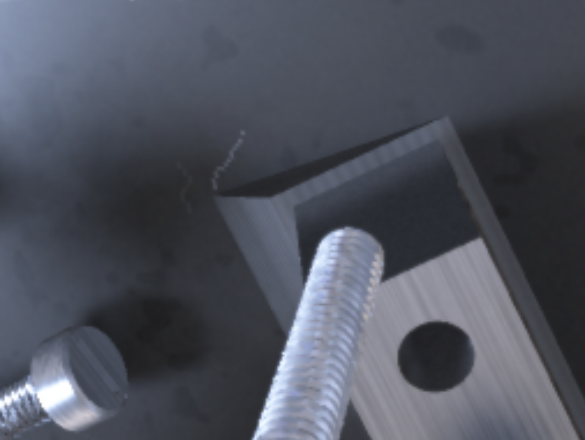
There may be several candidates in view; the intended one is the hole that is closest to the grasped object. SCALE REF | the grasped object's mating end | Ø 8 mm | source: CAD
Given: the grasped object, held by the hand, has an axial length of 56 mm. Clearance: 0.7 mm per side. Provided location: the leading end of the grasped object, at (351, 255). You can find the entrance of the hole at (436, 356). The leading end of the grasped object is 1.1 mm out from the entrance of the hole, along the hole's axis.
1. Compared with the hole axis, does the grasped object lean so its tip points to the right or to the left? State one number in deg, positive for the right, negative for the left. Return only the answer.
14.9
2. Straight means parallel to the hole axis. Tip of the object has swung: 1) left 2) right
2
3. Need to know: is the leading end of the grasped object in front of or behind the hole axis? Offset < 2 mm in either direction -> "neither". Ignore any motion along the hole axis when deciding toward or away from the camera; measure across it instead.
in front
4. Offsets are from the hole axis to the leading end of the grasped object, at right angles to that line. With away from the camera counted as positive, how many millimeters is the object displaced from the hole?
-16 mm
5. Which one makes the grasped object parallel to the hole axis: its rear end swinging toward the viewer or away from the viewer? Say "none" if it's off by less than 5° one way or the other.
none
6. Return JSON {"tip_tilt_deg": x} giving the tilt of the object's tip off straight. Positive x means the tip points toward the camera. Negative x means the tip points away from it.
{"tip_tilt_deg": 3.9}
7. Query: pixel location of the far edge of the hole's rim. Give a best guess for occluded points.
(444, 391)
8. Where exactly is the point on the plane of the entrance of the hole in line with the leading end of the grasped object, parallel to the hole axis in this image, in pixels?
(351, 251)
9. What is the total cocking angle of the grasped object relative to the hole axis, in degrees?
15.4°
